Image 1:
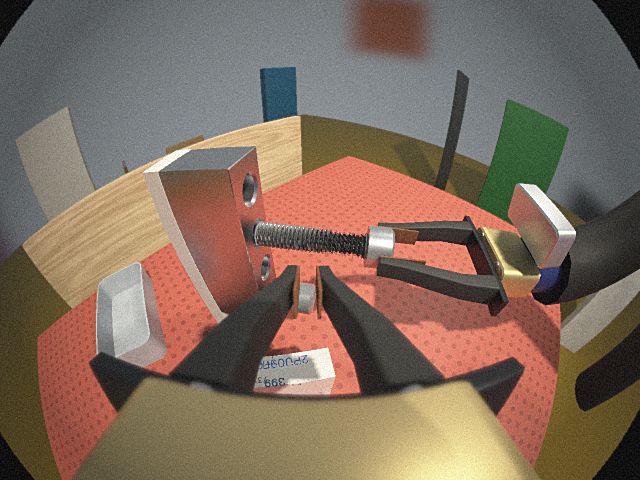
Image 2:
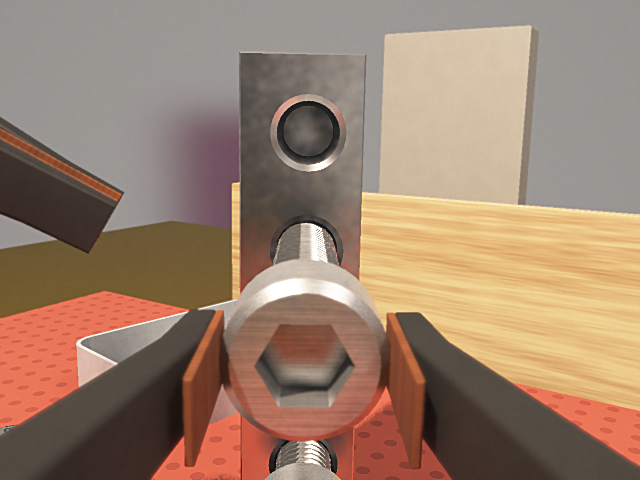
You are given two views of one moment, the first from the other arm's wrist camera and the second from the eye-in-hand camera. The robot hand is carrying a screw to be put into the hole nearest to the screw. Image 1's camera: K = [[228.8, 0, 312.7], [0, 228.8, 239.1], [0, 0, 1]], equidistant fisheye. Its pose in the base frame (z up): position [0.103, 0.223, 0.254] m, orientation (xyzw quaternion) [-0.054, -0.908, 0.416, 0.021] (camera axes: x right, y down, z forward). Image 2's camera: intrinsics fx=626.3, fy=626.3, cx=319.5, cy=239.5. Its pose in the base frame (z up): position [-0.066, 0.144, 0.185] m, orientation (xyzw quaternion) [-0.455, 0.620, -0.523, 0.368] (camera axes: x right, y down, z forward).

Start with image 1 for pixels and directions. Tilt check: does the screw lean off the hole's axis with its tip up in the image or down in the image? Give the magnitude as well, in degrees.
0 degrees
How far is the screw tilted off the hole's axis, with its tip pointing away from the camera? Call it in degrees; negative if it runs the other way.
0
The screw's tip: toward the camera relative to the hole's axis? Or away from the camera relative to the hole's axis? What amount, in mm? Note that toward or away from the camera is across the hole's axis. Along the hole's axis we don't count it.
0 mm
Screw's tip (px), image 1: [258, 233]
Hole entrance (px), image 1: [258, 233]
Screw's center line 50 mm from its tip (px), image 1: [322, 240]
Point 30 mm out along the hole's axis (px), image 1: [295, 237]
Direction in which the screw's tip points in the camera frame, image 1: [-0.98, -0.12, 0.14]
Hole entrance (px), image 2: [306, 251]
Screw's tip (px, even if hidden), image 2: [305, 250]
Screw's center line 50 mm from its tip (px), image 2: [305, 290]
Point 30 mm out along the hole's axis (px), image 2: [306, 272]
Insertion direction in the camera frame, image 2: [-0.02, -0.18, 0.98]
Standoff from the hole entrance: 0 mm
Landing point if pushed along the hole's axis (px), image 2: [305, 250]
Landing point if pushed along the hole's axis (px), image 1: [258, 233]
